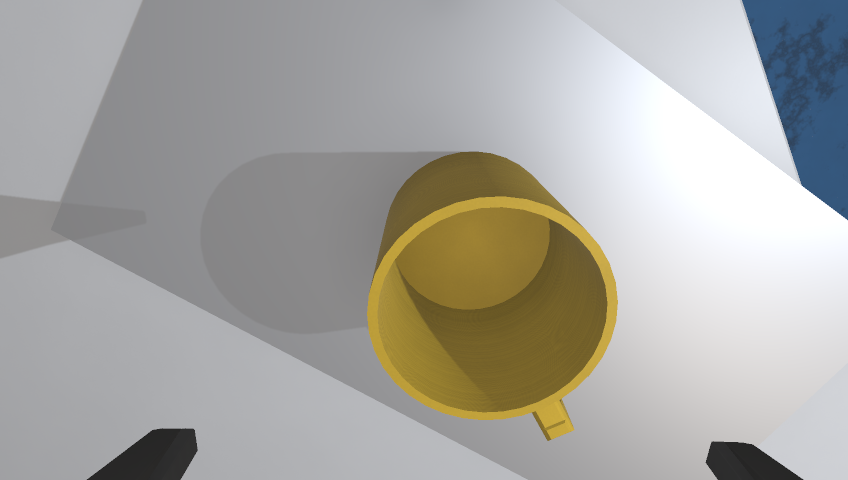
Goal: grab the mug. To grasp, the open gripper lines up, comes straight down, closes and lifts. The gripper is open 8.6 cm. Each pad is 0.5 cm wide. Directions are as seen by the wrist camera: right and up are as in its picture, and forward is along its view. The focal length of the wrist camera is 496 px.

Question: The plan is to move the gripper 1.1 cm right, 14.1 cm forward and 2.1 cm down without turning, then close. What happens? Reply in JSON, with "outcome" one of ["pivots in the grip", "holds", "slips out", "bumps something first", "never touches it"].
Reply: {"outcome": "holds"}

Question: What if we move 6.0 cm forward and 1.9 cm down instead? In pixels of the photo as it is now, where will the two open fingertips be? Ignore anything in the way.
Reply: [292, 422] and [589, 429]

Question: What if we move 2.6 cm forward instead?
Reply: [252, 390] and [639, 400]

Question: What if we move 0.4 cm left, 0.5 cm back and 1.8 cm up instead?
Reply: [159, 334] and [700, 349]

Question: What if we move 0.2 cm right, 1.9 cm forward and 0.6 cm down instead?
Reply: [248, 428] and [662, 438]

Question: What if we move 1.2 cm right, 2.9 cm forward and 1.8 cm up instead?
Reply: [308, 306] and [686, 317]
